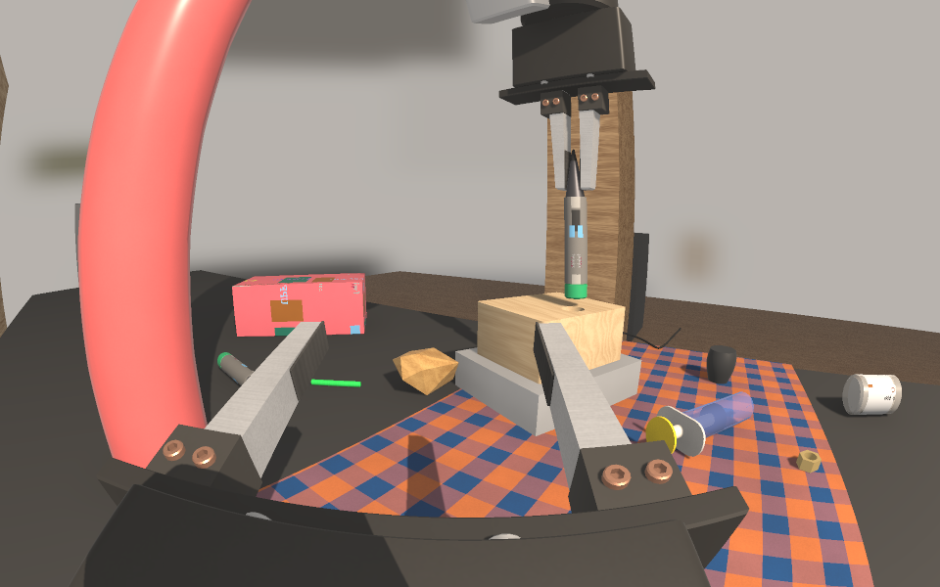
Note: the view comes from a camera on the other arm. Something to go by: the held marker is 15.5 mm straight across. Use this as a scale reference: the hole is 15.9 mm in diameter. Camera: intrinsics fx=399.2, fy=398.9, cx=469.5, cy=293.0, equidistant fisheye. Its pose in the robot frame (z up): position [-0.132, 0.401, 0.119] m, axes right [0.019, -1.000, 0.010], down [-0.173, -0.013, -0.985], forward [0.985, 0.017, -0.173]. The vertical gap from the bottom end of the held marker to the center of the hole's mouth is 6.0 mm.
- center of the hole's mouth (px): (572, 308)
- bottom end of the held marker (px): (575, 297)
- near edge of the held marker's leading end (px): (575, 299)
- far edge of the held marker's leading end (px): (575, 296)
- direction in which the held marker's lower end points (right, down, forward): [0.02, 0.99, 0.13]
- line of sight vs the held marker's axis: 82°
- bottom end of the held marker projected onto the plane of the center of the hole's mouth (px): (575, 306)
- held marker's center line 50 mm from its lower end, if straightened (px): (578, 223)
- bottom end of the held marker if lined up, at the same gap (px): (573, 299)
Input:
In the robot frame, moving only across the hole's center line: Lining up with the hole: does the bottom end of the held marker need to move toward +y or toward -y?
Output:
+y
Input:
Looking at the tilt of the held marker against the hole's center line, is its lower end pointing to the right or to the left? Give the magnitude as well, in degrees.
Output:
right, 2°
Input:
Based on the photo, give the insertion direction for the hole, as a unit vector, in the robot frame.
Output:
[0.00, 0.00, -1.00]
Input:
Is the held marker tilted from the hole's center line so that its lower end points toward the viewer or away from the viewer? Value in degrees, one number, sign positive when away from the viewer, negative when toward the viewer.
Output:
-2
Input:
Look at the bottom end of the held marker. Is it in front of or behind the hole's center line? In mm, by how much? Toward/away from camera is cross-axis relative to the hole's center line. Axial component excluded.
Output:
Hard to tell from this view: somewhere between 2.0 mm in front and 12.0 mm behind. I'd look again from closer, or from another side.
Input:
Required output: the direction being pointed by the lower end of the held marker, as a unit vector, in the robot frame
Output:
[-0.05, -0.03, -1.00]
